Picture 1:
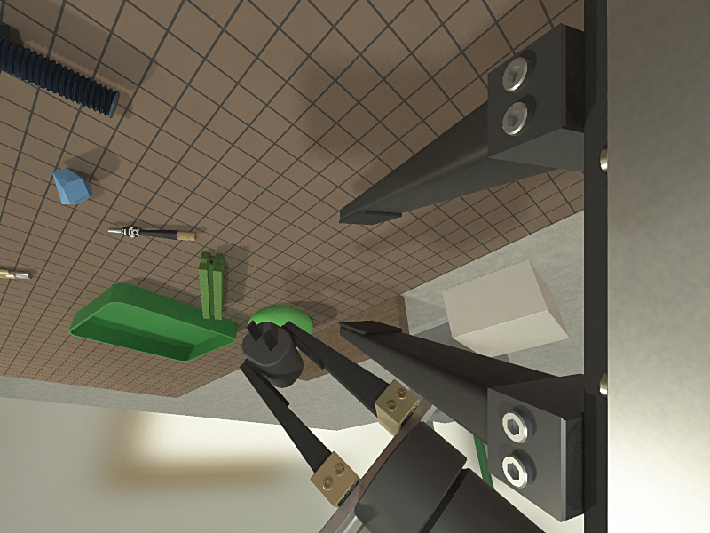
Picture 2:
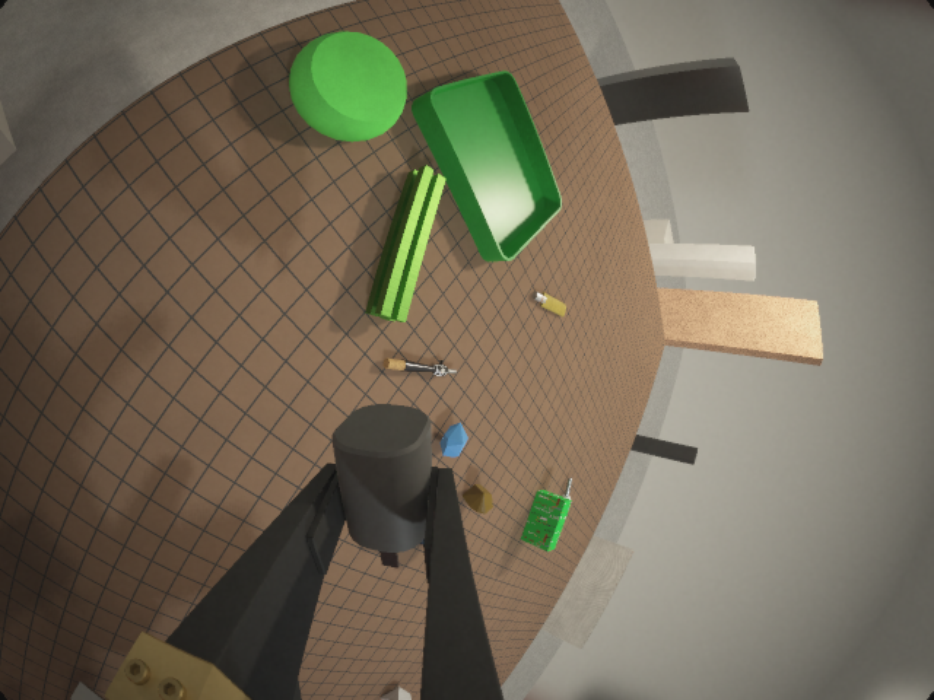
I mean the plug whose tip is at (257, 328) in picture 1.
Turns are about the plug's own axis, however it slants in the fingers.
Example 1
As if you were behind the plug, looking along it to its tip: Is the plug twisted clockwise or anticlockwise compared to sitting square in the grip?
clockwise
